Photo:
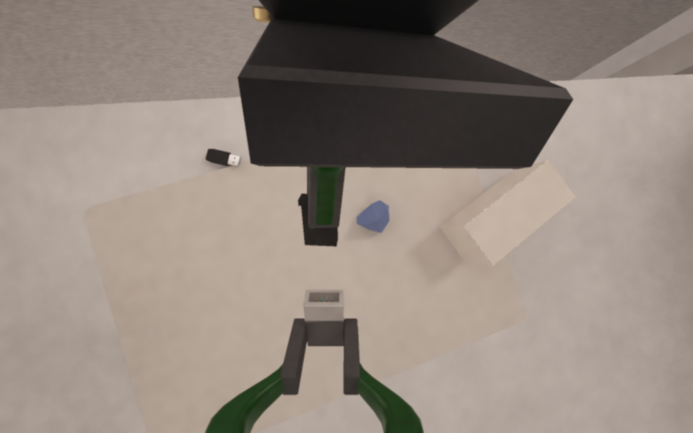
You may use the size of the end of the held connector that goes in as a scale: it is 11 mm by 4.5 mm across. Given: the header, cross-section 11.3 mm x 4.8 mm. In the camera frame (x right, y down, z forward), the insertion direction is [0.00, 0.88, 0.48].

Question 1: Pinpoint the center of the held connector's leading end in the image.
[321, 242]
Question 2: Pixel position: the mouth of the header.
[324, 297]
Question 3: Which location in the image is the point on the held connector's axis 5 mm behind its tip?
[321, 230]
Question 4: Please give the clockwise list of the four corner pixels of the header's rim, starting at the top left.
[309, 292], [339, 292], [339, 302], [308, 302]
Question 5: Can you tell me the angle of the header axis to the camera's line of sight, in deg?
44
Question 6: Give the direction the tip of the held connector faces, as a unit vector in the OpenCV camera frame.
[0.00, 0.88, 0.48]
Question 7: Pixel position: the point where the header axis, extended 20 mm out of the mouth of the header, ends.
[321, 254]
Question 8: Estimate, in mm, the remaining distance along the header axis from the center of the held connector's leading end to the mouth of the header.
21.7 mm
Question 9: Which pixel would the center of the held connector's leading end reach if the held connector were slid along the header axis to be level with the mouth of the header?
[324, 288]
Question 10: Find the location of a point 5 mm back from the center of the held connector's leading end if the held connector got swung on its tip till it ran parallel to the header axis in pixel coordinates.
[321, 230]
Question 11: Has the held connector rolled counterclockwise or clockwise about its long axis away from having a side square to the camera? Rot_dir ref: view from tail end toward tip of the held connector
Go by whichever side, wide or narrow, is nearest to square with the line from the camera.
clockwise
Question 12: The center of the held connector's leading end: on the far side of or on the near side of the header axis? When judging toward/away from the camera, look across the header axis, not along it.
far side
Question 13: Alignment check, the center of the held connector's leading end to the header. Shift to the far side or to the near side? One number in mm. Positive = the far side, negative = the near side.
-4.2
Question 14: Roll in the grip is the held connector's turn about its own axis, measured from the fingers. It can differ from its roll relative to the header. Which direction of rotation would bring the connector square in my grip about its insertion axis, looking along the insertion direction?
Counterclockwise
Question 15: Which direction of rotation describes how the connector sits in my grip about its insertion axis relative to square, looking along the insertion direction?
Clockwise
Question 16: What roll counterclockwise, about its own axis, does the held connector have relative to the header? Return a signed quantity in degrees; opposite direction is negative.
-4
